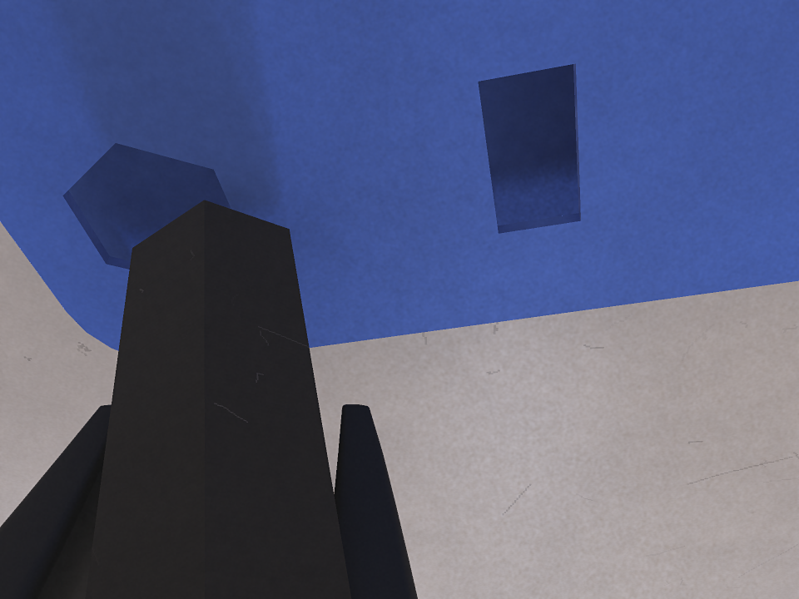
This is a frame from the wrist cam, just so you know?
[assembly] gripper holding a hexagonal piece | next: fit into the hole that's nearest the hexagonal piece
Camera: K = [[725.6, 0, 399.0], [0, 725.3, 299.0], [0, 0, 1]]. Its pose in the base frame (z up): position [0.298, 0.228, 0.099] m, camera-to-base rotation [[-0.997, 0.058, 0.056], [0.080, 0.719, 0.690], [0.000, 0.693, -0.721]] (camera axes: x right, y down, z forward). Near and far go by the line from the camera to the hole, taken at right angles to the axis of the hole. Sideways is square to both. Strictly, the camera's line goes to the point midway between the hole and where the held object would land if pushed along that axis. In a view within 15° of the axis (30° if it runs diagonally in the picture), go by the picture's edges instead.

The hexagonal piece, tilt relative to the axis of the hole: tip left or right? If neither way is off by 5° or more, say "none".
left
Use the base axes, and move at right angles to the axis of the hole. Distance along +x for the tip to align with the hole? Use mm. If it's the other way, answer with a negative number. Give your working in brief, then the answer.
Move right ≈ -10.3 mm, along [-0.87, 0.49, 0.00]
Move to the far side ≈ 2.1 mm, along [0.49, 0.87, 0.00]
x: -10.3 × -0.87 + 2.1 × 0.49 = 10.0 mm
=> +10.0
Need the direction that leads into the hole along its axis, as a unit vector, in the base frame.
[0.00, 0.00, -1.00]
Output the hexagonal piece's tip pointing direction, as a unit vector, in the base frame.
[0.21, 0.07, -0.97]
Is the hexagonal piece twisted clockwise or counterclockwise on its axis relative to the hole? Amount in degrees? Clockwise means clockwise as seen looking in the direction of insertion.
clockwise, 11°
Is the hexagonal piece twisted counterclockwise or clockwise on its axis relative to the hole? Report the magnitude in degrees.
clockwise, 11°
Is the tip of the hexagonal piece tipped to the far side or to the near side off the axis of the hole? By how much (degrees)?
far side, 10°
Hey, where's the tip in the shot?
[219, 273]
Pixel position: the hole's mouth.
[156, 219]
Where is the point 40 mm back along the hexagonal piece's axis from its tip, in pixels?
[226, 520]
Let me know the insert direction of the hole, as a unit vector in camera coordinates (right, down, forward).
[0.00, -0.69, 0.72]
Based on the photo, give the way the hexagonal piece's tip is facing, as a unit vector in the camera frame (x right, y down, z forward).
[-0.21, -0.61, 0.76]
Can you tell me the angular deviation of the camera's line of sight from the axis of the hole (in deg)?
41°
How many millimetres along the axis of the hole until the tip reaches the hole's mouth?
9.1 mm
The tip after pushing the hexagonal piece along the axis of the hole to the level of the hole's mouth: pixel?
[230, 232]
